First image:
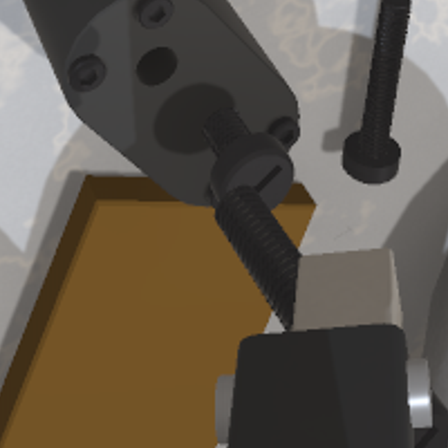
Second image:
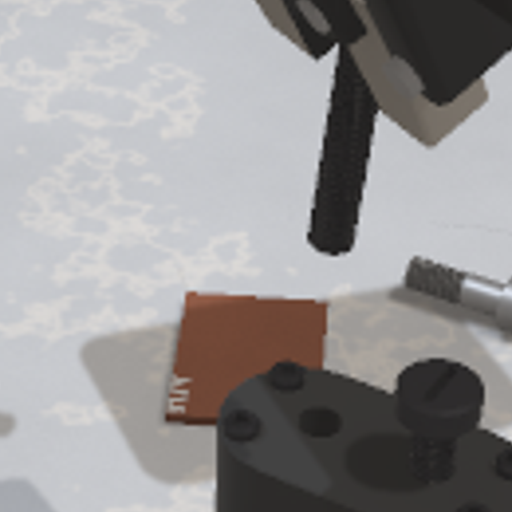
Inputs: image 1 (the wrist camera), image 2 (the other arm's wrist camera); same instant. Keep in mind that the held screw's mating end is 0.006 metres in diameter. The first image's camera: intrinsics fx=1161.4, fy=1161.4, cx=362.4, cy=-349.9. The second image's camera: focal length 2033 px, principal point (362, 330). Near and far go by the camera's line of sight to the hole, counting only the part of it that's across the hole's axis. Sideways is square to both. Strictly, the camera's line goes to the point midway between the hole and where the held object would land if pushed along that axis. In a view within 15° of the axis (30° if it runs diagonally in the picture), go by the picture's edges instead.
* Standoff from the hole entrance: 30 mm
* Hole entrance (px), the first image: (157, 66)
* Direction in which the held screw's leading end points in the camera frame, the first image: [-0.54, -0.29, 0.79]
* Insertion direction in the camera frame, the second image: [-0.06, 0.79, 0.62]

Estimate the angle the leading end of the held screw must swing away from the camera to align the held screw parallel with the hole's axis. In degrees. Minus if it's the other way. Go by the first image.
4

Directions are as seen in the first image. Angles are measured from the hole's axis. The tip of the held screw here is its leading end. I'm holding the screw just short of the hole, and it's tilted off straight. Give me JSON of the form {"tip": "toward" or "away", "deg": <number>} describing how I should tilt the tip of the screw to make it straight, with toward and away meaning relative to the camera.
{"tip": "away", "deg": 4}
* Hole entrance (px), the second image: (319, 422)
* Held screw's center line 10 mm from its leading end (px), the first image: (274, 263)
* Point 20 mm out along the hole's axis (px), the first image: (207, 154)
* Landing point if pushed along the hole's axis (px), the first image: (157, 66)
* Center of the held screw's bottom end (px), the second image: (330, 242)
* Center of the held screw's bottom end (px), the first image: (235, 204)
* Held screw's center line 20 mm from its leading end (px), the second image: (353, 106)
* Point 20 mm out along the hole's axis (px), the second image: (326, 303)
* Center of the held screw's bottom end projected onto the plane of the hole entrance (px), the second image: (319, 422)

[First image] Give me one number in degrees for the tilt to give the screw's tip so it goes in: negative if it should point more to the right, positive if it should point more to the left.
-3°

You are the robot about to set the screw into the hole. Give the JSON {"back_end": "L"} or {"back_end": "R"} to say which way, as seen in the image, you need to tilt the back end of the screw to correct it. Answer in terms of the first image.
{"back_end": "L"}

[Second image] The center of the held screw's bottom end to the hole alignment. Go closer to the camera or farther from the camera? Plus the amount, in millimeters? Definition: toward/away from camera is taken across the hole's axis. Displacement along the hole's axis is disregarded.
0 mm

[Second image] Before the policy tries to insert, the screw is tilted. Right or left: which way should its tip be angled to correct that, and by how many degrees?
Right, 5 degrees
